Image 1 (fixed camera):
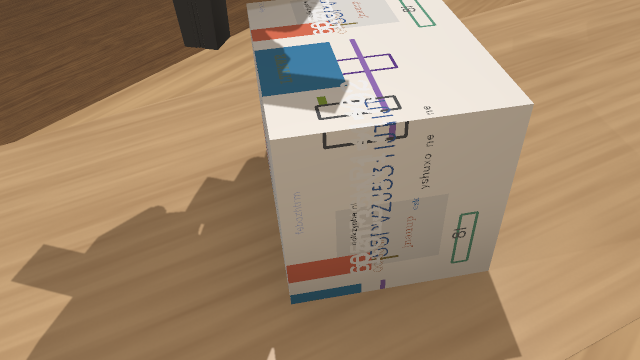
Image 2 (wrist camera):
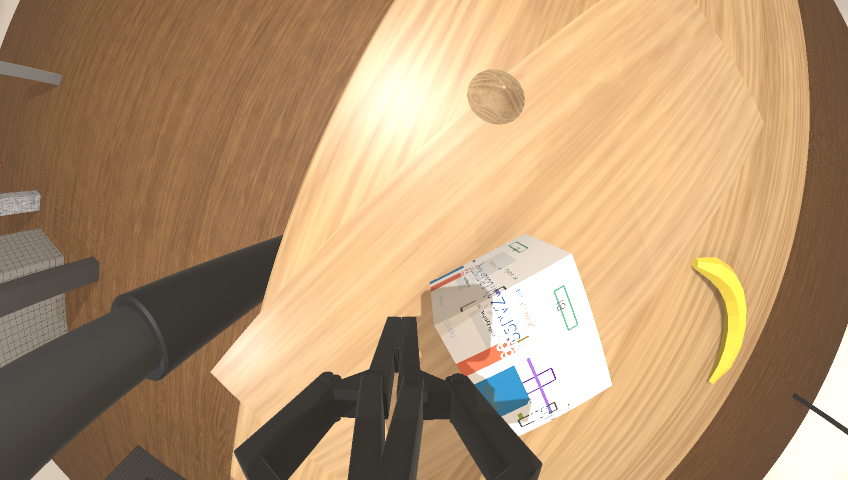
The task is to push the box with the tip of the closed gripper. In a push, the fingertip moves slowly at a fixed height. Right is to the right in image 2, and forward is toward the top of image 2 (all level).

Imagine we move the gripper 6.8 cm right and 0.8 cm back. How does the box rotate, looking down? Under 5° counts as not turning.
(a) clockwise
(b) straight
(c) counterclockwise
a

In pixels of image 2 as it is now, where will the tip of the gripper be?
(528, 338)

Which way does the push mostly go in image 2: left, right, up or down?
right

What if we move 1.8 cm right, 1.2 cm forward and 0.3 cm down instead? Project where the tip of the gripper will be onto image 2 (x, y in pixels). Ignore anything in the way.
(436, 303)

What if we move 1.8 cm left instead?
(367, 327)

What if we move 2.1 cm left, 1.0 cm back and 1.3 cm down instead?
(366, 333)

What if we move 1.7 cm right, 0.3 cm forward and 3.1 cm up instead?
(438, 350)
